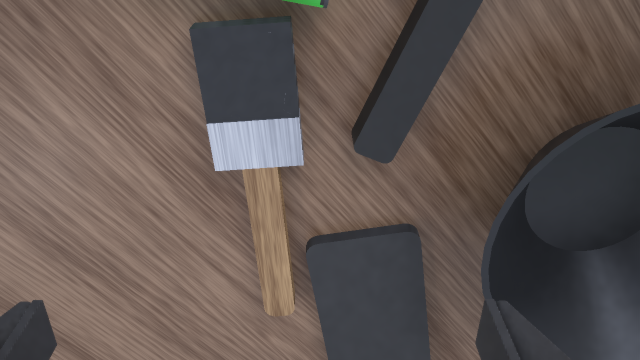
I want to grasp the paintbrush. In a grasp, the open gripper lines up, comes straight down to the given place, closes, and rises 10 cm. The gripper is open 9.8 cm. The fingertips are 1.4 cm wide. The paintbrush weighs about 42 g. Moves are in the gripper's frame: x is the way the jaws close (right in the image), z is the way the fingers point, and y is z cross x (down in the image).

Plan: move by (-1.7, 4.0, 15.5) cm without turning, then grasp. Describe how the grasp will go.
It's held firmly, and lifts cleanly.

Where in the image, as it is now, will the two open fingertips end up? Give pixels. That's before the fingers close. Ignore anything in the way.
(163, 162) and (352, 163)

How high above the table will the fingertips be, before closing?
0.4 cm

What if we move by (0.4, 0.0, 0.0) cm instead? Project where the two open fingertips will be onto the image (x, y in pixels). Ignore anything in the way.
(67, 321) and (495, 320)
